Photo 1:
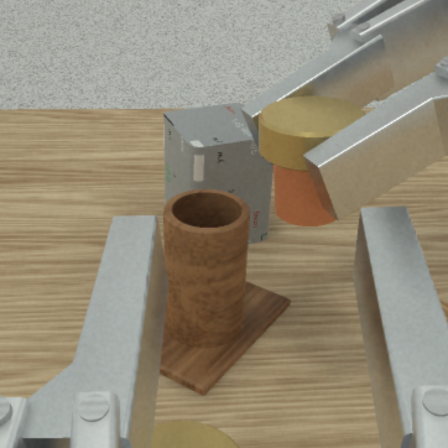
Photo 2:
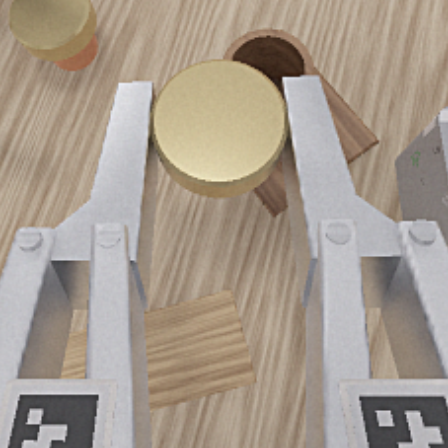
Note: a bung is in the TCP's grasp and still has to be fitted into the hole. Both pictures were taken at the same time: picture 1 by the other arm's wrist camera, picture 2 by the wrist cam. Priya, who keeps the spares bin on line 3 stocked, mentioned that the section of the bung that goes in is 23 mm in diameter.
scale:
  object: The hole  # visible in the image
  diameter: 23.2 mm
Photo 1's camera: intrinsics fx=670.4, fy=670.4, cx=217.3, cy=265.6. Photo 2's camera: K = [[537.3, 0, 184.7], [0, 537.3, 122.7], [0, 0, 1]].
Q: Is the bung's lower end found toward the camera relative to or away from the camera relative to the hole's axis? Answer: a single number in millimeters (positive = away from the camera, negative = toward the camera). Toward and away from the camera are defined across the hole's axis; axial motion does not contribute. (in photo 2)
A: -29
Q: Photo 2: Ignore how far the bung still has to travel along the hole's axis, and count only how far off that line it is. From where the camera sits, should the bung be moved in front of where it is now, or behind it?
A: behind
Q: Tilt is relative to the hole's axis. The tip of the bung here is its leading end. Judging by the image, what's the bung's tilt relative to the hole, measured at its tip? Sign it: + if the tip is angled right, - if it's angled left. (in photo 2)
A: -3.0°
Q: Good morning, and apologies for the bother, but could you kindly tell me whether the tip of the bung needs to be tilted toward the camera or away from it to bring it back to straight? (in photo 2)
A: Away
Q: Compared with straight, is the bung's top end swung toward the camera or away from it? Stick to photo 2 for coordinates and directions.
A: The top end is swung away from the camera.
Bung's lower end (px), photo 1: (307, 210)
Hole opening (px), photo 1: (206, 209)
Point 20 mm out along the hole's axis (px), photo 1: (208, 153)
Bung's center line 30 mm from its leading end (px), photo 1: (312, 122)
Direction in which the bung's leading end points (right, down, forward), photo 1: [0.03, 0.84, 0.55]
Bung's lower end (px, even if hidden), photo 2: (219, 161)
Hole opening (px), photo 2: (266, 69)
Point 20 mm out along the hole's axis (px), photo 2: (268, 39)
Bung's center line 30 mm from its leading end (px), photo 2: (218, 123)
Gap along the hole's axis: 2 mm
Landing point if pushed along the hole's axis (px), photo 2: (219, 163)
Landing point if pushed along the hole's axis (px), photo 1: (307, 216)
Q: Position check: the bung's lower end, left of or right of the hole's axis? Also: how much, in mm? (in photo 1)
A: Right, 33 mm
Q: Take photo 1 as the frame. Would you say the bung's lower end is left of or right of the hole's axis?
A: Right
